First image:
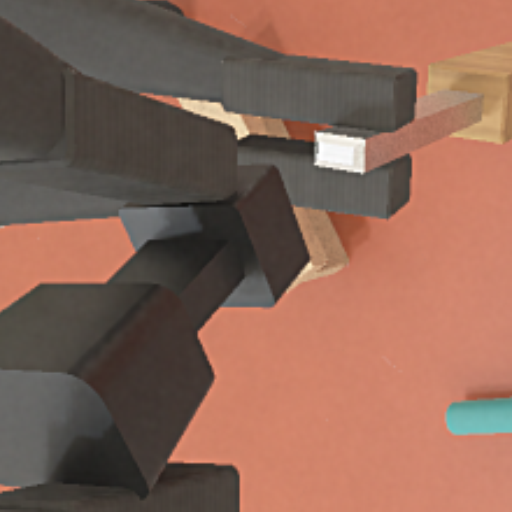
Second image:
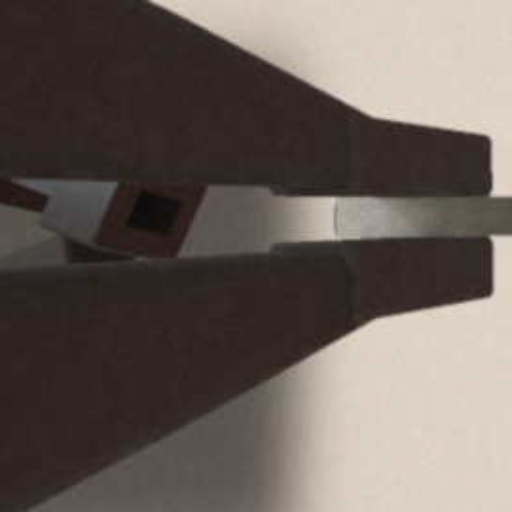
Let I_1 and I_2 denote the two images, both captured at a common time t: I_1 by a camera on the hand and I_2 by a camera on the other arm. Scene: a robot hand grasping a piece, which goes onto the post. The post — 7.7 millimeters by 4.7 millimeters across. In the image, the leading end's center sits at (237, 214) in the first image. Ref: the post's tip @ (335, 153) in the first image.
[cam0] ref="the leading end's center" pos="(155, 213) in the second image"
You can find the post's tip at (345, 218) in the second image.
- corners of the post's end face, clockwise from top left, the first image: (318, 142), (353, 148), (352, 165), (318, 159)
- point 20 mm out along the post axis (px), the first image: (262, 182)
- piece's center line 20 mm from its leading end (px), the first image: (138, 320)
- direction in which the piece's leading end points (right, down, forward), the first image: [0.36, -0.60, 0.72]
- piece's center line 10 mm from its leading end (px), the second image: (97, 191)
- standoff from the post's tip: 31.2 mm
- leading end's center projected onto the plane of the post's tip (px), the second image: (360, 210)
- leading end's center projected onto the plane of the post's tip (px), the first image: (356, 164)
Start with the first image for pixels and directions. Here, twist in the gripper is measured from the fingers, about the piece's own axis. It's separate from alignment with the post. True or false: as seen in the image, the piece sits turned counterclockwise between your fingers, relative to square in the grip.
False
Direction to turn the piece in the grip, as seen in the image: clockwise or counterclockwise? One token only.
counterclockwise
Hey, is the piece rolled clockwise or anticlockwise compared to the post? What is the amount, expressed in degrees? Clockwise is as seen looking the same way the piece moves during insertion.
12 degrees anticlockwise
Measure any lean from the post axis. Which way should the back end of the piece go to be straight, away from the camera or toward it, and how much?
Toward the camera, 8 degrees.
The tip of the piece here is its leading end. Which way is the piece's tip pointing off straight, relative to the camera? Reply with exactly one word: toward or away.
toward
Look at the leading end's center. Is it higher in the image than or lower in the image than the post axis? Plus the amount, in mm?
2.5 mm lower
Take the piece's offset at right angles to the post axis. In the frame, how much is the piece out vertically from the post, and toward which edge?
2.5 mm, toward the bottom edge
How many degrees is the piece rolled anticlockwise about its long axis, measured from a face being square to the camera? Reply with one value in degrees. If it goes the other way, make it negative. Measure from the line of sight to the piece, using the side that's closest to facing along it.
-35
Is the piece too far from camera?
No
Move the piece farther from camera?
Yes
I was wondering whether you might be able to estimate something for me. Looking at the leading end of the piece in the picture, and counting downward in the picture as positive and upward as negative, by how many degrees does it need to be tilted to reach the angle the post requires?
+17°
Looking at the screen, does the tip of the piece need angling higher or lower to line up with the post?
Lower
